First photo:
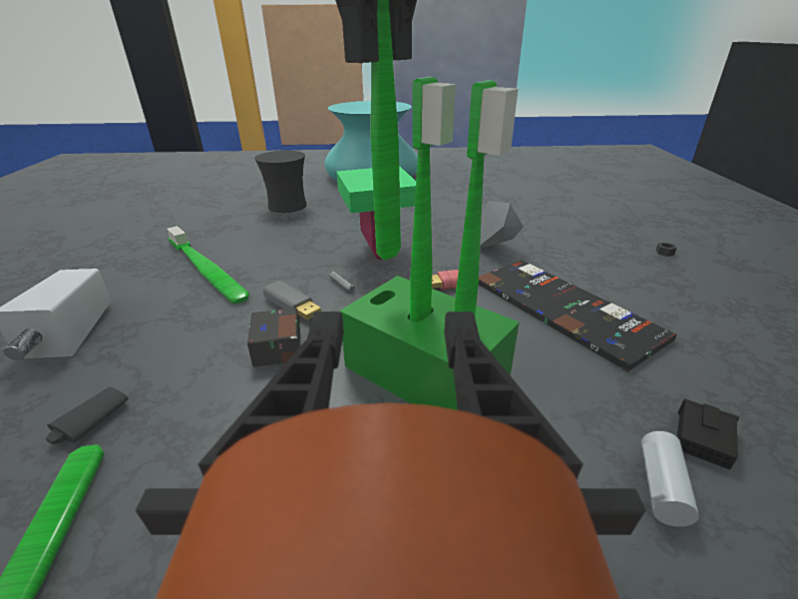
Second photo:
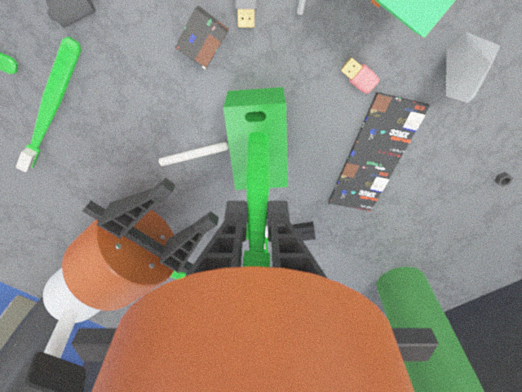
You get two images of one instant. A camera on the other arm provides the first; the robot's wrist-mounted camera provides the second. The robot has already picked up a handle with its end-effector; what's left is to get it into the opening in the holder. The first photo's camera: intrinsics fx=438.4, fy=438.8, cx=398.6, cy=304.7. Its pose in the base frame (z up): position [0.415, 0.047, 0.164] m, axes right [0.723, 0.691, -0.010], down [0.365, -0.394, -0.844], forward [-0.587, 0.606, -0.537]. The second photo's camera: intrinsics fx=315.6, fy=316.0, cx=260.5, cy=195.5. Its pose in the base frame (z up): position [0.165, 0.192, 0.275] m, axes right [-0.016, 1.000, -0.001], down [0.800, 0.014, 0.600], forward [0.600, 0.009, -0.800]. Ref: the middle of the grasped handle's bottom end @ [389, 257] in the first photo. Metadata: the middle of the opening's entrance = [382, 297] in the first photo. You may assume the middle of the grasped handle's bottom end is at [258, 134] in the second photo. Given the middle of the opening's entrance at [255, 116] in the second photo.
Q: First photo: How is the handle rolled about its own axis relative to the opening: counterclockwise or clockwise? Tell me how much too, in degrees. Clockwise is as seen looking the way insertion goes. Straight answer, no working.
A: 12° clockwise

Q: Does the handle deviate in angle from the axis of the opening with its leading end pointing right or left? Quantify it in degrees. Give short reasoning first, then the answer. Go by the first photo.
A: Leading end at [389, 257]
50 mm back along its center line: [385, 158]
If it were straight, that would be at [386, 158]
The difference has a component of 1.1 px left
At about 2.18 px/mm, that's 1.1 / 2.18 = 0.5 mm
Its rear end leans asin(0.5 / 50) = 1° that way, so its leading end points right
Answer: 1° right

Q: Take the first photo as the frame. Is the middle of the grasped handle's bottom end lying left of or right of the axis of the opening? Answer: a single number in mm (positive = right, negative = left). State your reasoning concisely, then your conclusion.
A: Leading end at [389, 257], opening at [382, 297]
Gap along the axis ≈ 24.8 mm
Pushed straight in, it lands at [390, 297]
Its miss has a component of 7.3 px right
Scale that way ≈ 1.82 px/mm
Offset = 7.3 / 1.82 = 4.0 mm
Answer: 4.0

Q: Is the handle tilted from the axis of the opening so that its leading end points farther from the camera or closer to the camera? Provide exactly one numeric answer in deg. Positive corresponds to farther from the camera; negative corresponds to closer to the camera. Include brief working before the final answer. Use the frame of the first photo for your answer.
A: Leading end at [389, 257]
50 mm back along its center line: [385, 158]
If it were straight, that would be at [386, 158]
The difference has a component of 0.3 px farther from the camera
At about 0.55 px/mm, that's 0.3 / 0.55 = 0.5 mm
Its rear end leans asin(0.5 / 50) = 1° that way, so its leading end points closer to the camera
Answer: -1

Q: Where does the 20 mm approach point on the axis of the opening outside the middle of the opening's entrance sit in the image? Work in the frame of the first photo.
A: [381, 265]

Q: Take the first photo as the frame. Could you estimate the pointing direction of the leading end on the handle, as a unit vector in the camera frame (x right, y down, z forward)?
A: [0.02, 0.85, 0.53]

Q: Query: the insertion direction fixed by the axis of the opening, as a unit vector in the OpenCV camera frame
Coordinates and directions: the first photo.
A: [0.01, 0.84, 0.54]

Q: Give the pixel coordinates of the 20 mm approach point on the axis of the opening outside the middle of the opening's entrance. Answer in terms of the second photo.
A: [255, 127]

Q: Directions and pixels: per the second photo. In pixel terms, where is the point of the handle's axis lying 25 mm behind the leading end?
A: [258, 150]

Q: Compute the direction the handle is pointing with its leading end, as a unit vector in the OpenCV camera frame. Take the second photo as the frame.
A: [0.00, -0.59, 0.81]

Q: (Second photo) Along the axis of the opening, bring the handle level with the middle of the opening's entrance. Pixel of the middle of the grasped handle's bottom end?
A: [258, 120]

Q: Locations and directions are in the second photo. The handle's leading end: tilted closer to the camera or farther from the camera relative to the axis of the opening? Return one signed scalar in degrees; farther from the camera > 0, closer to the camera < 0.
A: 1

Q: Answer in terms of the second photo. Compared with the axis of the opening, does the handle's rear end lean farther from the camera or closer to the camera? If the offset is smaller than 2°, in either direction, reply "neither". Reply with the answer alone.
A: neither
